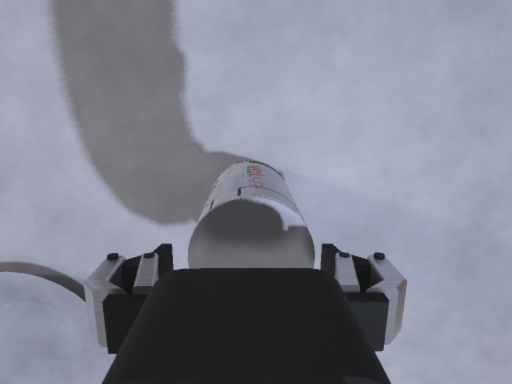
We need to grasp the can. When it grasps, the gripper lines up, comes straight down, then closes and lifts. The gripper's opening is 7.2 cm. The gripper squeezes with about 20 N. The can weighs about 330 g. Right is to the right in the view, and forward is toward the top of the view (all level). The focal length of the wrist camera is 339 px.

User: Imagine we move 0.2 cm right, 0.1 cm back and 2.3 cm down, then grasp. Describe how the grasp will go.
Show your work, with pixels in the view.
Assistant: Open fingertips: (186, 245) and (315, 244)
Their height above the table: 10.8 cm
Way in: clear.
The fingers overlap it by 1.4 cm from their tips.
Width at the pads: 6.5 cm
Once gripped, the pads press on it head-on.
Weight: about 330 g
Center of mass: (250, 220), 0.2 cm horizontally from the middle of where it's gripped
The pads can hold that.
Answer: It's held firmly, and lifts cleanly.

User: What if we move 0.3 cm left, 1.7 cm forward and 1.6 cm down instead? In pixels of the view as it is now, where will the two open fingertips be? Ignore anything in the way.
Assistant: (171, 218) and (309, 218)

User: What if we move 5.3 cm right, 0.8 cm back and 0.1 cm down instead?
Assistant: (280, 275) and (423, 275)

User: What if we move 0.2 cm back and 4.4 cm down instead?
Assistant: (188, 233) and (305, 233)

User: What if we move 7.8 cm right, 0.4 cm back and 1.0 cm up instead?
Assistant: (336, 278) and (488, 277)

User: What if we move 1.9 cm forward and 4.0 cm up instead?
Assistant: (146, 263) and (346, 263)

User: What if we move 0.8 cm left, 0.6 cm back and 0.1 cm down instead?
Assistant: (158, 272) and (303, 272)

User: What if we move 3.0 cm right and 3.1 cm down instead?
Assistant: (237, 238) and (361, 238)

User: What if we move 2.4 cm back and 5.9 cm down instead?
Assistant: (194, 256) and (300, 256)
